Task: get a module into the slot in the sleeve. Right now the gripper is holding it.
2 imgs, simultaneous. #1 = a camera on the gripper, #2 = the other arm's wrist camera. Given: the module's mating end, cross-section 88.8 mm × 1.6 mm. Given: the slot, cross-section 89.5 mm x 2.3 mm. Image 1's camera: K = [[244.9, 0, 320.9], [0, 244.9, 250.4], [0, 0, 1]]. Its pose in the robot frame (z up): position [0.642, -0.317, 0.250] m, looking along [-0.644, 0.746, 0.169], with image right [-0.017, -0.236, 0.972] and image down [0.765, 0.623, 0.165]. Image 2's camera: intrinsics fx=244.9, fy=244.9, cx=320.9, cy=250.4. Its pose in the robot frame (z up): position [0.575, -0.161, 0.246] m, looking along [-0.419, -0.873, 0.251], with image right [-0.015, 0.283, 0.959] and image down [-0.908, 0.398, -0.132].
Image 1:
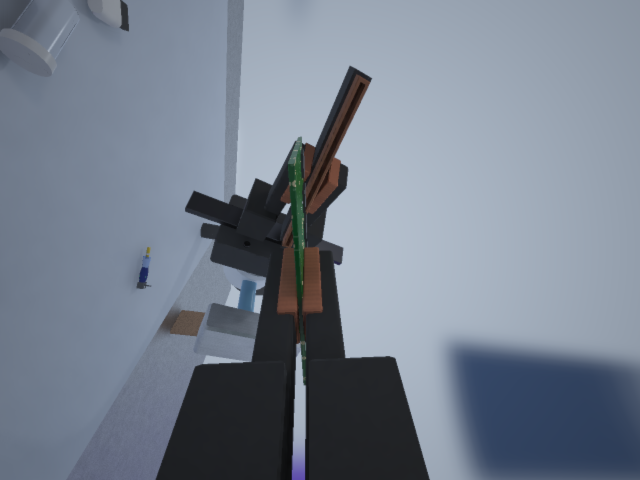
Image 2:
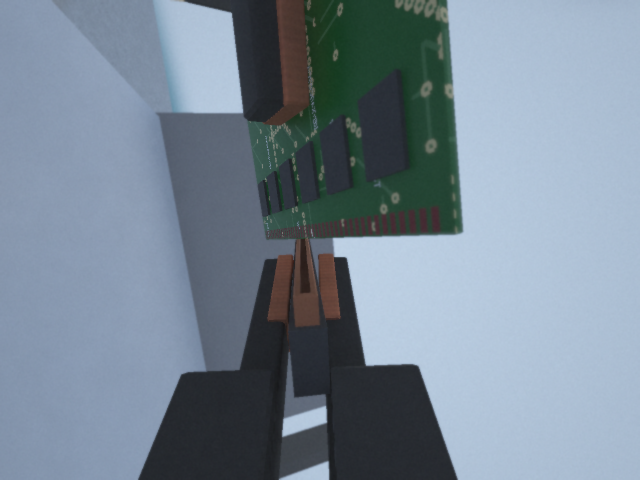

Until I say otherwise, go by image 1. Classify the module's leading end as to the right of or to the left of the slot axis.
left
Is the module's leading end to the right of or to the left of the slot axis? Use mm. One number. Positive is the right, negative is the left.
-7
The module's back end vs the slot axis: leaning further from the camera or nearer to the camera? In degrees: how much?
nearer, 10°
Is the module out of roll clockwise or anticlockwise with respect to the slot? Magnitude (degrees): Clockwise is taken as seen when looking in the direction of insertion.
anticlockwise, 24°
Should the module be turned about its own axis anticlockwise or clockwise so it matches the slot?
clockwise
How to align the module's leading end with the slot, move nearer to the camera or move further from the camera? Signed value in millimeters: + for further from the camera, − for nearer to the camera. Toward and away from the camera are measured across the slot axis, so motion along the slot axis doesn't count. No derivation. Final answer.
-23
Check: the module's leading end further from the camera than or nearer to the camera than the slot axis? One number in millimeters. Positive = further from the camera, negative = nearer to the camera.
23
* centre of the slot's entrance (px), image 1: (317,181)
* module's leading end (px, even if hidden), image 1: (304,227)
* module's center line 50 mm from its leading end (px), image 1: (301,287)
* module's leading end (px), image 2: (311,238)
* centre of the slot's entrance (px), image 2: (302,245)
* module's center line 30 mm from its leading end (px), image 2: (296,131)
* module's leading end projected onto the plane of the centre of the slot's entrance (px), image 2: (312,263)
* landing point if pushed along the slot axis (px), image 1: (304,220)
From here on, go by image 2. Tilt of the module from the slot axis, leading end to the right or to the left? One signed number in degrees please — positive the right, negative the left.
4
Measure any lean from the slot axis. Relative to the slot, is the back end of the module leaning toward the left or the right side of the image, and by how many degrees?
Toward the left side, 4 degrees
